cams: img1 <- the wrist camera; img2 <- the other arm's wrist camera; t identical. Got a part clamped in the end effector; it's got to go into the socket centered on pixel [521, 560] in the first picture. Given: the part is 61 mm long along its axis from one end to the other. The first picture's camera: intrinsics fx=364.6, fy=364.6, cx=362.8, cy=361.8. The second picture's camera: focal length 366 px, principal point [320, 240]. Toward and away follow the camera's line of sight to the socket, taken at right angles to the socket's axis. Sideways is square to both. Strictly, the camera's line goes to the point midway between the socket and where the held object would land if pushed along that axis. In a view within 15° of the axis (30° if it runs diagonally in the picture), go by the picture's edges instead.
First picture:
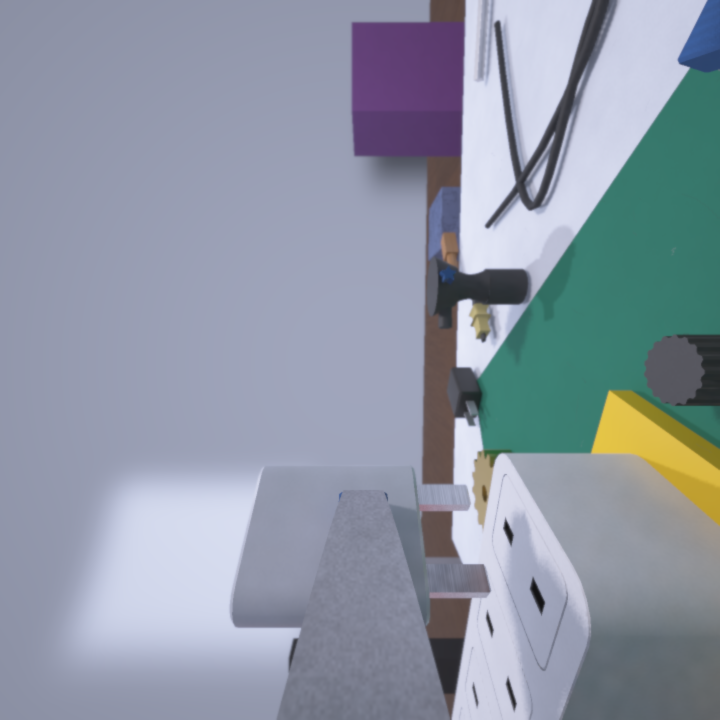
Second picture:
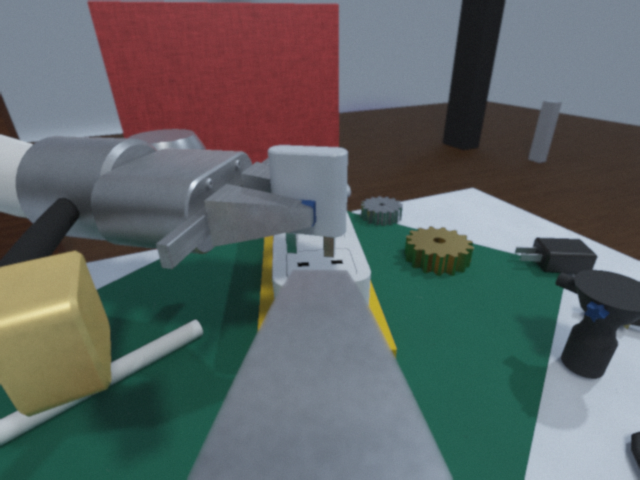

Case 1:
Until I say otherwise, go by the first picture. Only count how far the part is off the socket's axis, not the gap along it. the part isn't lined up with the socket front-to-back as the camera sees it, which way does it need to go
back, away from the camera

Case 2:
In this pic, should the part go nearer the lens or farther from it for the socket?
Farther

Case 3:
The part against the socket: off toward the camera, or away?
toward the camera

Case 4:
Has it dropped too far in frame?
No

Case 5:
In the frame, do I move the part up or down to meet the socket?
down

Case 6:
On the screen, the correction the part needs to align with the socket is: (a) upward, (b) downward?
(b) downward
